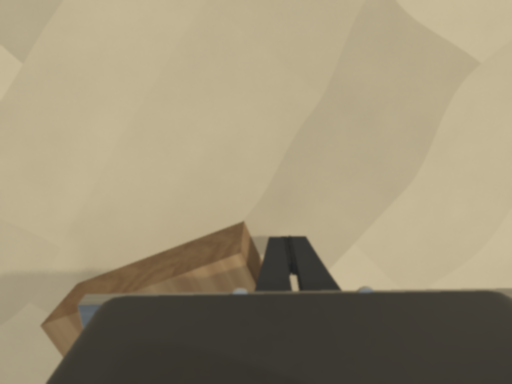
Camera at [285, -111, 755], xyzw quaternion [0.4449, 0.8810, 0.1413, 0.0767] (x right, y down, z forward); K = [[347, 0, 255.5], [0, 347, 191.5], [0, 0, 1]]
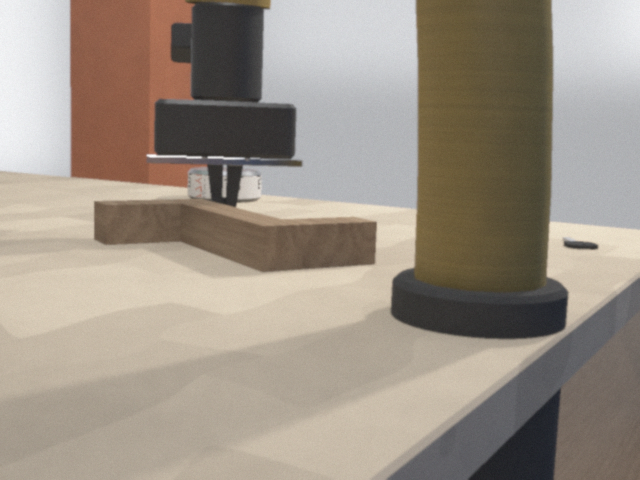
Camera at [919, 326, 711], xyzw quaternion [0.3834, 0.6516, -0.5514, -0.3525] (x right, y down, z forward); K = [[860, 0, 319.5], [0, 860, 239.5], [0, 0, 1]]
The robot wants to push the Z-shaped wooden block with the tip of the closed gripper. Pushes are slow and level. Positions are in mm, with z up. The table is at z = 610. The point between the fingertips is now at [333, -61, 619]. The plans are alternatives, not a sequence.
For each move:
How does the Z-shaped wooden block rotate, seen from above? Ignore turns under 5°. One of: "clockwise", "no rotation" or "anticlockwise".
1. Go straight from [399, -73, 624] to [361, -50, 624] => clockwise
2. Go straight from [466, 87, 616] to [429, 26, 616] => no rotation
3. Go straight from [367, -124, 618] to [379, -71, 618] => no rotation
